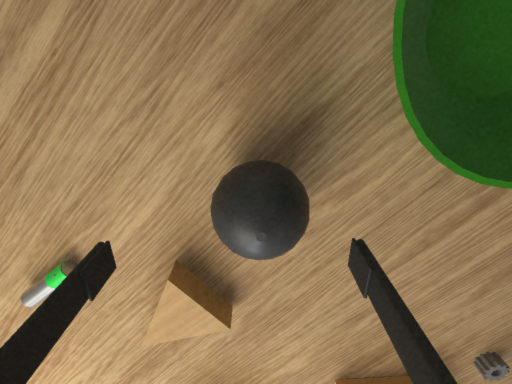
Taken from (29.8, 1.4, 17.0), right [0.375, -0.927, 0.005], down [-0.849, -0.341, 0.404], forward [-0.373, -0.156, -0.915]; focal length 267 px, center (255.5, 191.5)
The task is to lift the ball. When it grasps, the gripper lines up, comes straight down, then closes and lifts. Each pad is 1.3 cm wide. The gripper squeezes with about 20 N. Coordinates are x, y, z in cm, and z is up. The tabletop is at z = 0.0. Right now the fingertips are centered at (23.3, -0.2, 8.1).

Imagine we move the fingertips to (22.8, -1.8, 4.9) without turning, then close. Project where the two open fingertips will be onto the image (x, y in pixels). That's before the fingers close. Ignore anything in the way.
(170, 233) and (351, 231)

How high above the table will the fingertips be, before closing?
4.9 cm

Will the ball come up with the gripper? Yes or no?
No

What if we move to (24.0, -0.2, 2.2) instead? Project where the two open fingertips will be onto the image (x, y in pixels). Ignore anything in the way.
(162, 184) and (323, 183)

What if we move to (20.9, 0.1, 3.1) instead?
(139, 232) and (297, 230)

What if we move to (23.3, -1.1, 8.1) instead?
(135, 261) and (367, 258)

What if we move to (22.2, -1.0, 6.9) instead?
(138, 261) and (344, 259)
